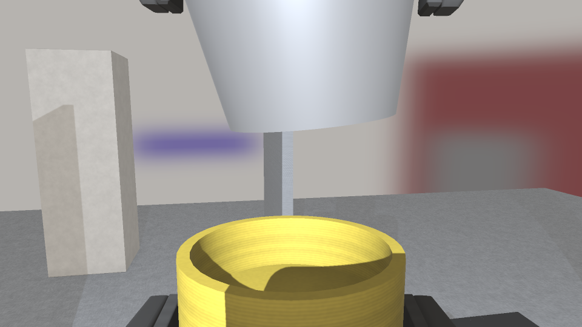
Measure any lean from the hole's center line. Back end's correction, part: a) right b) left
a
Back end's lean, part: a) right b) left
b
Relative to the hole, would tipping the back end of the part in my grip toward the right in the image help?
Yes
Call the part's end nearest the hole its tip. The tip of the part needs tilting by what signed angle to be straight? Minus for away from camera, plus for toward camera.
+4°
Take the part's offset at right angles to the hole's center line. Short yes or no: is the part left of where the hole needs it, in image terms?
No
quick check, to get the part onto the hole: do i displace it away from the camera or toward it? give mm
away from the camera, 2 mm
